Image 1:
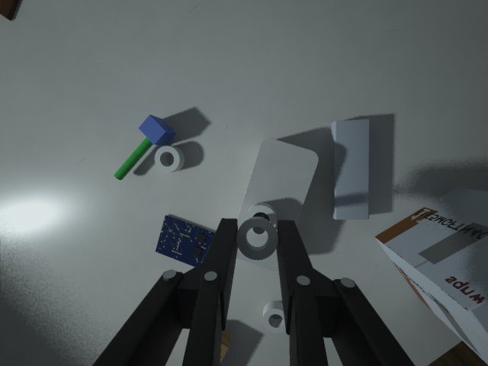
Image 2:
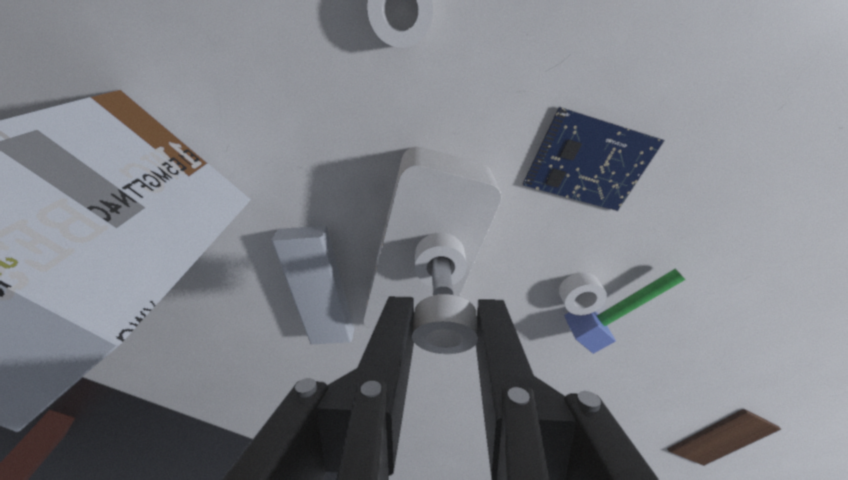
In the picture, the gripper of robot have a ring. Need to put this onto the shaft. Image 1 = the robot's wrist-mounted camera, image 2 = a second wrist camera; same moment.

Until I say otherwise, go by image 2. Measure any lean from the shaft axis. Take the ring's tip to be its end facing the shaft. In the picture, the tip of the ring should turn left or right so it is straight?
left
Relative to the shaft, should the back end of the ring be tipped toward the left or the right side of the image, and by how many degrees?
Toward the right side, 4.9 degrees
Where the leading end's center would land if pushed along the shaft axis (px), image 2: x=443, y=291
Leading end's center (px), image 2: x=445, y=312
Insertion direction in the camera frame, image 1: [0.14, -0.10, 0.98]
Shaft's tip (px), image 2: x=443, y=294
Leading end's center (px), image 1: x=257, y=236
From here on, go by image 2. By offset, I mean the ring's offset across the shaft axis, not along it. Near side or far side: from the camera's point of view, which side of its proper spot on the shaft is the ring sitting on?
Near side
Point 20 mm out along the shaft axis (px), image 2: x=446, y=332
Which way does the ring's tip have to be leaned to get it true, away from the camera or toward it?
Away
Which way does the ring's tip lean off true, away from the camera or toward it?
Toward
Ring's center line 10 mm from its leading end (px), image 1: x=257, y=238
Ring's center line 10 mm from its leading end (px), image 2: x=444, y=336
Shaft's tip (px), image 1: x=258, y=228
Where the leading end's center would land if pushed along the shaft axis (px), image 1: x=258, y=230
